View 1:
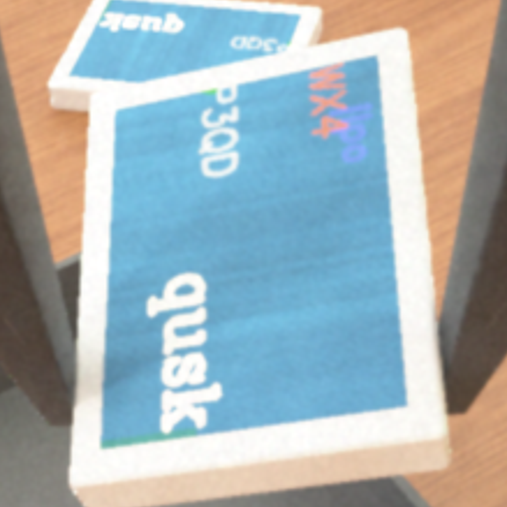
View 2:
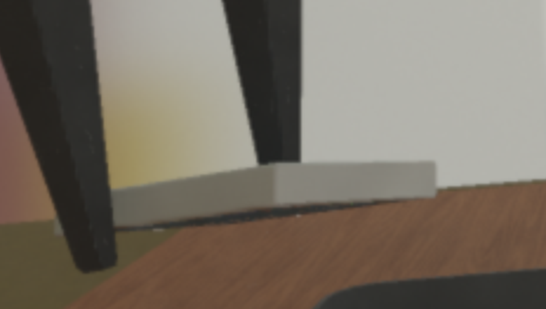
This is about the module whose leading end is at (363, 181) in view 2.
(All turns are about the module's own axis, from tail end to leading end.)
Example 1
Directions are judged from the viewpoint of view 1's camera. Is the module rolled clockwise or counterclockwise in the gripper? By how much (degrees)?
Counterclockwise, 12°

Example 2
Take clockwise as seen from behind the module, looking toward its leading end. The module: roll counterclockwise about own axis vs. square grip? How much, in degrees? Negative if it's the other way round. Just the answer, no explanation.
12

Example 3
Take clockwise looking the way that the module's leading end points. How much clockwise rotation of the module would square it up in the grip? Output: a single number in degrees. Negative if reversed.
12

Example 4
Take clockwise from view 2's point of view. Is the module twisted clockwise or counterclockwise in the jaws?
Clockwise
